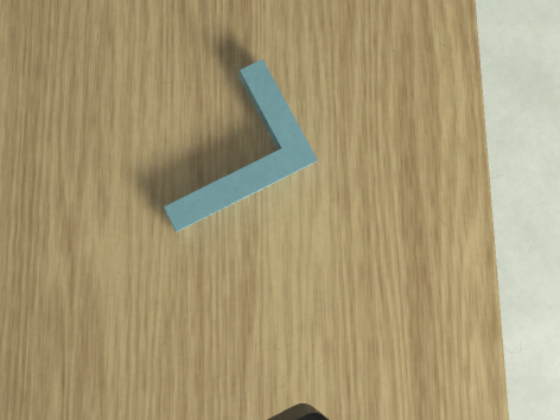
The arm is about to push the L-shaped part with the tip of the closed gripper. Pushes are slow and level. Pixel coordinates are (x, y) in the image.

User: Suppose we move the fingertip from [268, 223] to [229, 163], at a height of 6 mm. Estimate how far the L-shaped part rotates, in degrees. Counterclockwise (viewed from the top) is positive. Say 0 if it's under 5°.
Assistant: -21
